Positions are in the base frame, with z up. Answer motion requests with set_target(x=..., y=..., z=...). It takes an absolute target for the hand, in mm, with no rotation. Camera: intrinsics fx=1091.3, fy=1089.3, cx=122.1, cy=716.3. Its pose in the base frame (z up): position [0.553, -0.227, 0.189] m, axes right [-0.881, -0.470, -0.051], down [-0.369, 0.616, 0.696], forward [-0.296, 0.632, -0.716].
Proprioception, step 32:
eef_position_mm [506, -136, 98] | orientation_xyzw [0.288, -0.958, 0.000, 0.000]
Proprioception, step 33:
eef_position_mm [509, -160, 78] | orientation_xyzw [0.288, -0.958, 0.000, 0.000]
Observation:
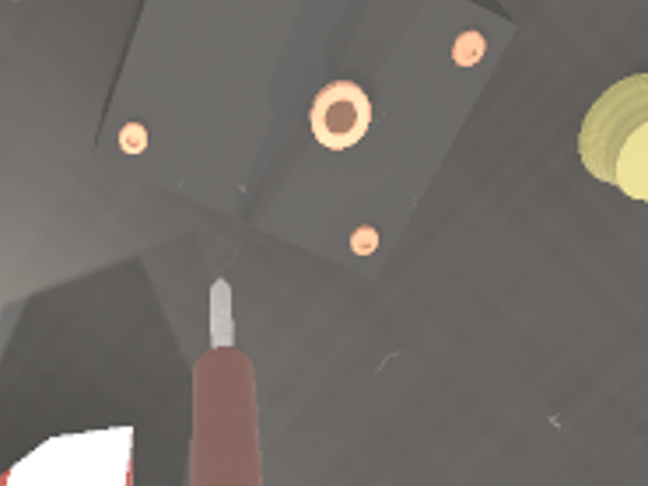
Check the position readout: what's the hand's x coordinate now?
509
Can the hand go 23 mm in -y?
set_target(x=509, y=-183, z=78)
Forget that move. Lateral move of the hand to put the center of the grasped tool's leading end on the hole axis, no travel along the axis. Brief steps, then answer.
Now at [509, -160, 78]
Move by [-4, -31, 0]
x: 509 - 4 = 505
y: -160 - 31 = -191
z: 78 + 0 = 78
Final answer: set_target(x=505, y=-191, z=78)
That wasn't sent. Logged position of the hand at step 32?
[506, -136, 98]
